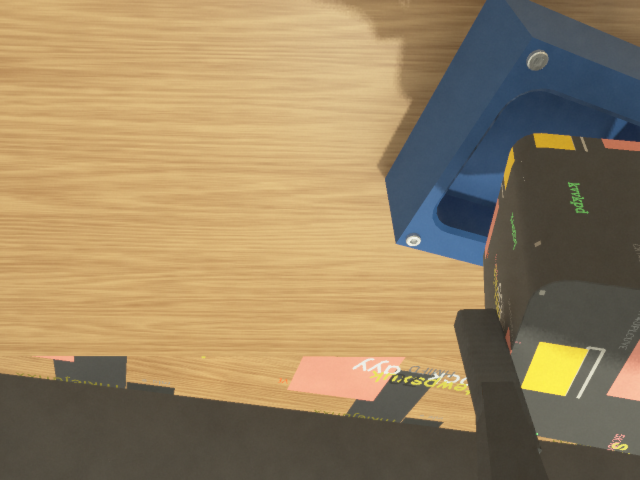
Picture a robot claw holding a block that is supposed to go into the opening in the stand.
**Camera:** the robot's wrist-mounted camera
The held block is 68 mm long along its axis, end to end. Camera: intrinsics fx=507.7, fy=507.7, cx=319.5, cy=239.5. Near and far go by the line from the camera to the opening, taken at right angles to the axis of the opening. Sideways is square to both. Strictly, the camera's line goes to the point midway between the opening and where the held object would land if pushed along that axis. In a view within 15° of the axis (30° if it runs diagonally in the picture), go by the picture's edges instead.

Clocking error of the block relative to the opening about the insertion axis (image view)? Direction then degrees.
CCW 21 deg

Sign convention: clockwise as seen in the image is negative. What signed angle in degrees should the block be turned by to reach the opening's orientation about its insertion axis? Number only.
-21

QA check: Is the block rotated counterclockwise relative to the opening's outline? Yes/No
Yes

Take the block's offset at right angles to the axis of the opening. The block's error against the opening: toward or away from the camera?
Toward

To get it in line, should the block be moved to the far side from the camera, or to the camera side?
To the far side from the camera, 3.6 mm.

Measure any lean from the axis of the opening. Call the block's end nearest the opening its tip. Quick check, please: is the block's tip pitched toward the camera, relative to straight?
No

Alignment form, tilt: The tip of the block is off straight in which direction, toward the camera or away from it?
The tip is off straight by 12° away from the camera.

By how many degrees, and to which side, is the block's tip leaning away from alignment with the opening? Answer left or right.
7 degrees, right

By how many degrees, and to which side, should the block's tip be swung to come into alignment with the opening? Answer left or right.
7 degrees, left

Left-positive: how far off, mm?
-7.0 mm

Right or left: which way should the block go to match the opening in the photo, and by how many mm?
Left, 7.0 mm
